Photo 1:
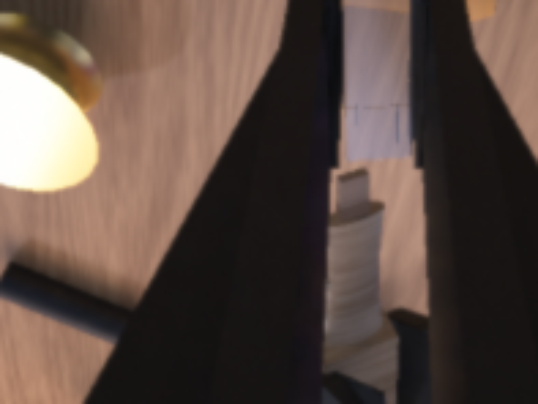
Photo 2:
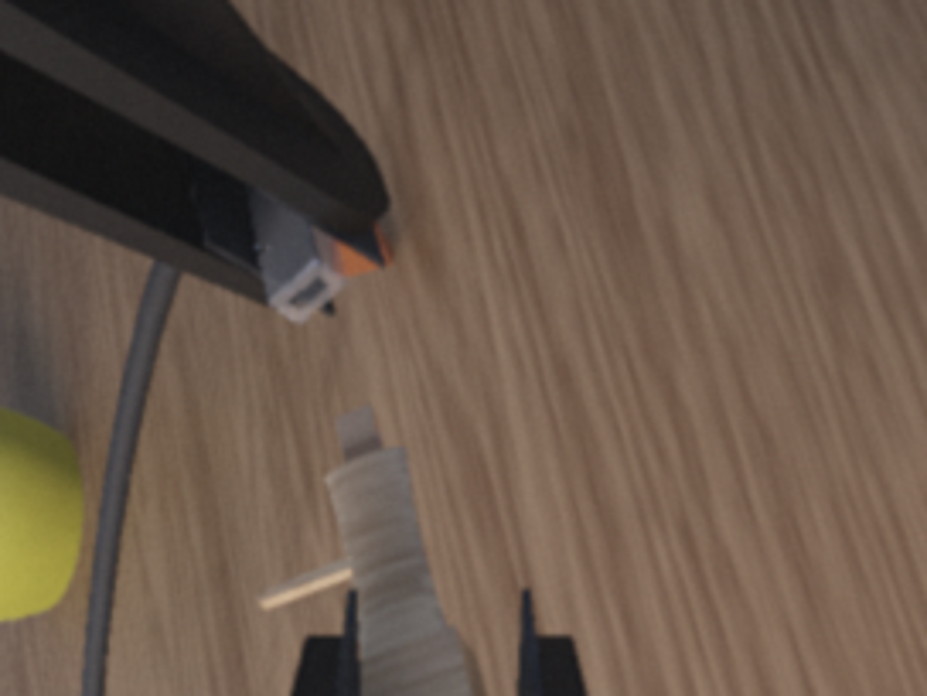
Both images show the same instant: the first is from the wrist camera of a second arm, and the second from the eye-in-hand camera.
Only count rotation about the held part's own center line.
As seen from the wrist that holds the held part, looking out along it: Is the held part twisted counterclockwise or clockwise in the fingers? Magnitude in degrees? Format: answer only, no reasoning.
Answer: 20 degrees counterclockwise

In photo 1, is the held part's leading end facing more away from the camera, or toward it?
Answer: toward
